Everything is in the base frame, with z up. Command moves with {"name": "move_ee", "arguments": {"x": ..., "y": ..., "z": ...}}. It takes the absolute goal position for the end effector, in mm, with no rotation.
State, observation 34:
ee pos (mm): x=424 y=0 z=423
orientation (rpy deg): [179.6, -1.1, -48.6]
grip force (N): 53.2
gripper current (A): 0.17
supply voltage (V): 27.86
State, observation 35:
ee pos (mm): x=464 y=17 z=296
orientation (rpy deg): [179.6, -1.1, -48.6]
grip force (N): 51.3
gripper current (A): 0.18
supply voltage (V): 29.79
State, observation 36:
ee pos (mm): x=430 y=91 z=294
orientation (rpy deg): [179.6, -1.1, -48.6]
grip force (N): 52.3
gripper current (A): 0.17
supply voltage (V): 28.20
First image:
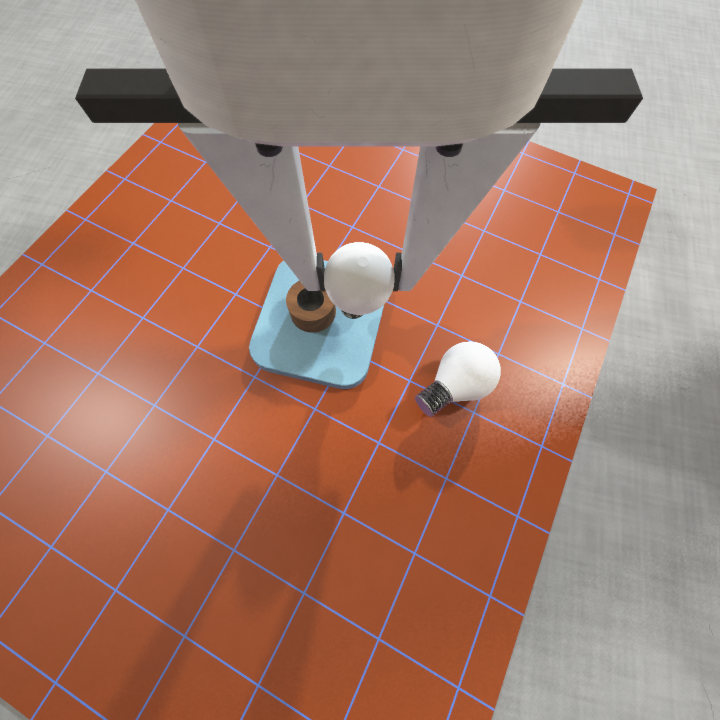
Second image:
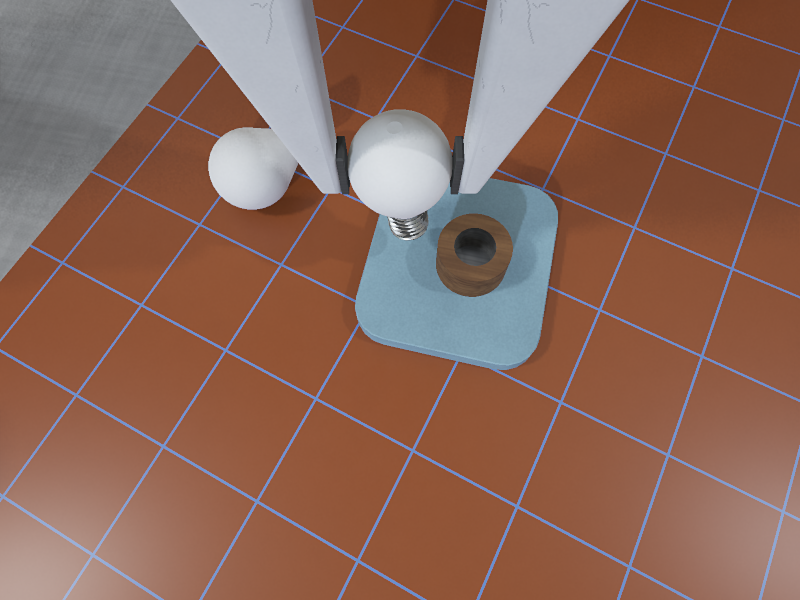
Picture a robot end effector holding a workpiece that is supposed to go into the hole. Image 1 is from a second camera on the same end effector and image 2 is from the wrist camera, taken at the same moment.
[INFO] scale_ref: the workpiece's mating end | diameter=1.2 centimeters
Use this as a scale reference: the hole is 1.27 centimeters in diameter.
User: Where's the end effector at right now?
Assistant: x=430 y=91 z=294

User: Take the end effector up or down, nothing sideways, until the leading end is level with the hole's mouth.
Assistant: {"name": "move_ee", "arguments": {"x": 430, "y": 91, "z": 291}}
